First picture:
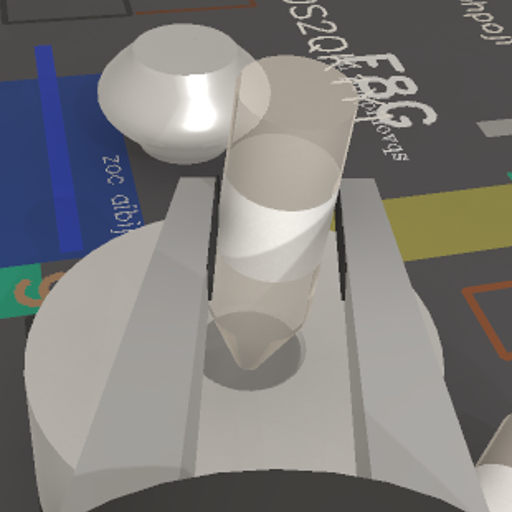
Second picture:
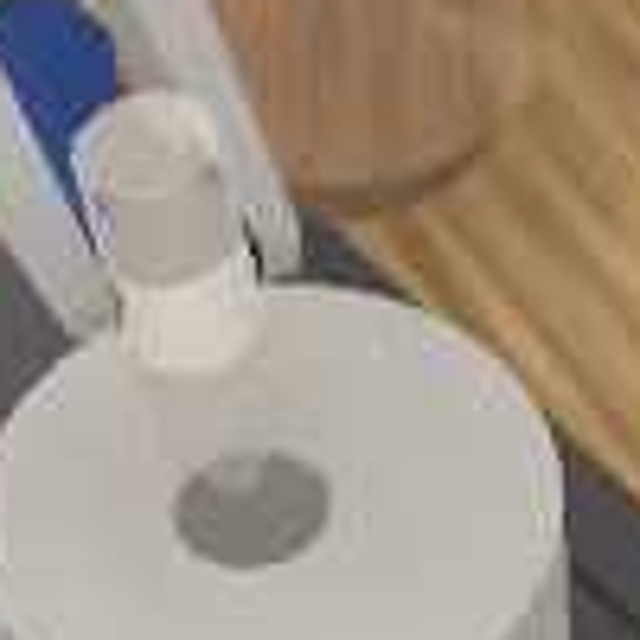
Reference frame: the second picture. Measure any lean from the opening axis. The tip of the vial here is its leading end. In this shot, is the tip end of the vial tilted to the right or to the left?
It's tilted to the right.

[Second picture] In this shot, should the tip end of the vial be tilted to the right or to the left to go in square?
It should be tilted to the left.

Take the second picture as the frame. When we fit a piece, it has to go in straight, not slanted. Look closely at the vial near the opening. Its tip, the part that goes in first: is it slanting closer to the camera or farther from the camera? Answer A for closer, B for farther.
A

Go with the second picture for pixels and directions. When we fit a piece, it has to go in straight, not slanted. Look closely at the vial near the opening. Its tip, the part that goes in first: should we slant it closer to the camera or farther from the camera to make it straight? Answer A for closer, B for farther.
B

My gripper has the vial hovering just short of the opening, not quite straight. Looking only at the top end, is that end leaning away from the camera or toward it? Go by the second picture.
Away from the camera.

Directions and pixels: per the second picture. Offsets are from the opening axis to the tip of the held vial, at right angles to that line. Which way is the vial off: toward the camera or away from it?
Away from the camera, 4.2 mm.

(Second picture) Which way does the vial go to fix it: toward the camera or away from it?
Toward the camera, 4.2 mm.

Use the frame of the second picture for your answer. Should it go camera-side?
Yes.

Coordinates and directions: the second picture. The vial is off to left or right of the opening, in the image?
Left

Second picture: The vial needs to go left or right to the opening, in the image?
Right

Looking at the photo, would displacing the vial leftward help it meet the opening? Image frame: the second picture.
No
